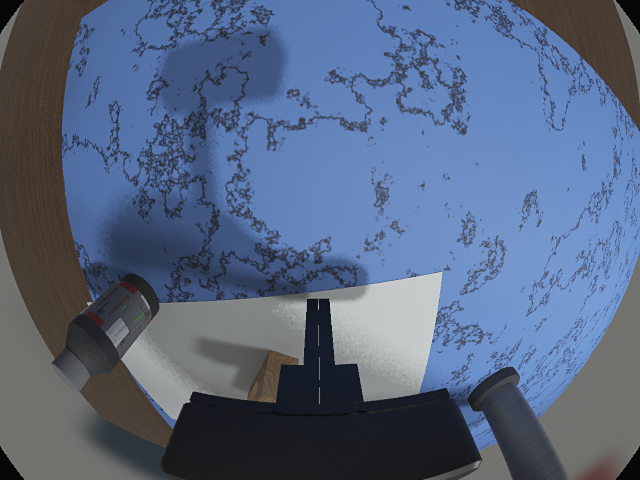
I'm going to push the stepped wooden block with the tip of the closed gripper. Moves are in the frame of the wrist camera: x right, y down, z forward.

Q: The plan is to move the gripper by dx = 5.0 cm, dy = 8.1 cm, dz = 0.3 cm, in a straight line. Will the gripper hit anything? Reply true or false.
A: false

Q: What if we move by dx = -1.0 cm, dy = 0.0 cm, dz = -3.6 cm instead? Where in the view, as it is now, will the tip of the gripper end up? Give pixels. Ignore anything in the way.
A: (299, 322)

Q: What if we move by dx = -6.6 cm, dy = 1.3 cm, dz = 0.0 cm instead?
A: (232, 318)
